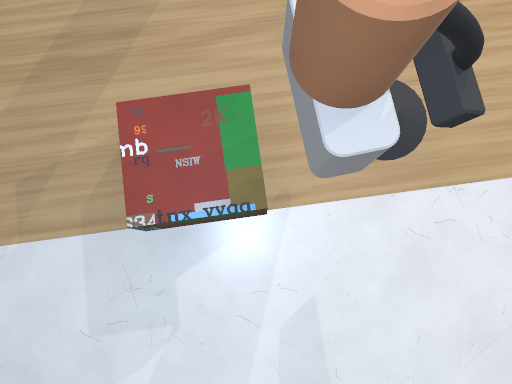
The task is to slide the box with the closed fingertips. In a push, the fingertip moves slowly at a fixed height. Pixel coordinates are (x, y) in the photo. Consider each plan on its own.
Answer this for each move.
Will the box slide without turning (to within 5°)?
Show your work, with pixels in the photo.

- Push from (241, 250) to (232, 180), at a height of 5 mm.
Center of mass: (195, 161)
Looking along the push, its line passes 28 mm right of the center of mass.
Pushing on the right turns it counterclockwise.
Answer: No

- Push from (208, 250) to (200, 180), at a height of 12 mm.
Center of mass: (195, 161)
Looking along the push, its line passes 1 mm right of the center of mass.
That leaves almost no lever to turn it.
Answer: Yes
